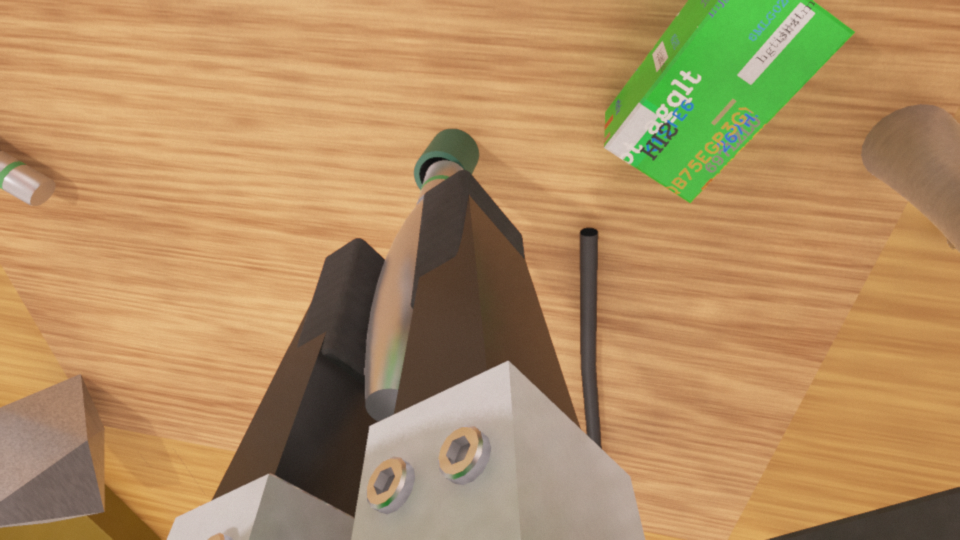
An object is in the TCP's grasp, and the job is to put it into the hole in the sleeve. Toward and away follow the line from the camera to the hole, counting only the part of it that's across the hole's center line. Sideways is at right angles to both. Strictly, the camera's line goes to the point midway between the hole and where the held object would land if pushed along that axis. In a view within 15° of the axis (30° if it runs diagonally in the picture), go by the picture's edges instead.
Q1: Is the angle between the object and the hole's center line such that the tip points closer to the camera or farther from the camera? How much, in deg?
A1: Farther, 4 deg

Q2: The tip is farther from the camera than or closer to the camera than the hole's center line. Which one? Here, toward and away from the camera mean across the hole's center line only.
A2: Closer

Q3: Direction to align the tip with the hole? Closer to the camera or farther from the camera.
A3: Farther

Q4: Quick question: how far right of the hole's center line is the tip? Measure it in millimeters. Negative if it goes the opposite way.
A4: 1.6

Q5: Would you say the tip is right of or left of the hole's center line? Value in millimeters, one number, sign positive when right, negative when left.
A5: 1.6

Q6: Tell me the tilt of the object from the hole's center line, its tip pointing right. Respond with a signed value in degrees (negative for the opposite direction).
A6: -7

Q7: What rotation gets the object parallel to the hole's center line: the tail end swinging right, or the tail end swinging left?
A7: Left
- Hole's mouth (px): (440, 177)
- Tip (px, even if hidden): (446, 179)
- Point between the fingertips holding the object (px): (422, 248)
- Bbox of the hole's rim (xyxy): [419, 156, 461, 196]
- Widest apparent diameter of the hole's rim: 44 px
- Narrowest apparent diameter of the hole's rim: 38 px
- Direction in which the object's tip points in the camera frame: [0.05, -0.57, 0.82]
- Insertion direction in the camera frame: [0.19, -0.56, 0.81]
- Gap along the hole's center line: 2.1 mm
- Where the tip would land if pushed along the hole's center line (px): (448, 175)
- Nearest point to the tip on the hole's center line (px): (437, 180)
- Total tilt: 8 deg
